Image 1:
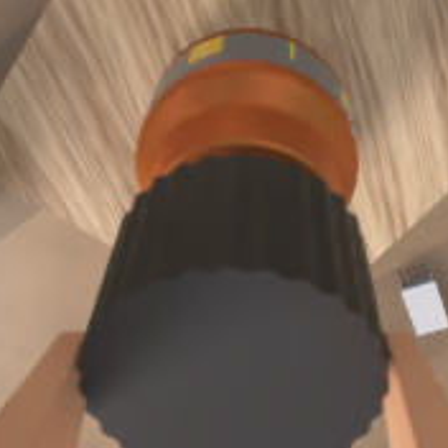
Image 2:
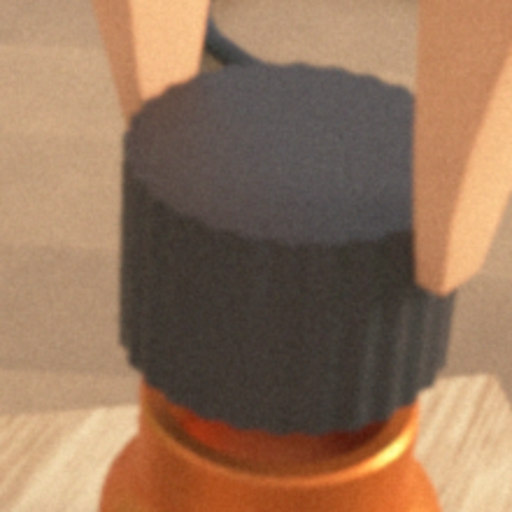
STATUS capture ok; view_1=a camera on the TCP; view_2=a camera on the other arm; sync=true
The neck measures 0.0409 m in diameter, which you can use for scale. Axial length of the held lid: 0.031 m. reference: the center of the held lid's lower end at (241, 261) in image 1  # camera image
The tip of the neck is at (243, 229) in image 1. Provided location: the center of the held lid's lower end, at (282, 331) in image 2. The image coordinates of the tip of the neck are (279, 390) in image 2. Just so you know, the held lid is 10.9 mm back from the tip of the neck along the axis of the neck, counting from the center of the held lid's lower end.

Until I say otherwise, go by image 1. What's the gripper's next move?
Move the held lid 0.5 mm farther from the camera. Then guide it straight on.
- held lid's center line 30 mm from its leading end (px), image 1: (234, 386)
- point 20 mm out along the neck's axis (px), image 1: (240, 295)
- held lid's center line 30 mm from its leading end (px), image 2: (297, 150)
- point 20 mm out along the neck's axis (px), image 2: (288, 277)
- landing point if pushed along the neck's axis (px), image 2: (277, 392)
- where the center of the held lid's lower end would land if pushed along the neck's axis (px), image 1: (243, 227)
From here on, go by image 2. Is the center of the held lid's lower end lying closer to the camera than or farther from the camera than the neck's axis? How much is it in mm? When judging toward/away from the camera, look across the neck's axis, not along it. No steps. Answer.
closer, 0.5 mm
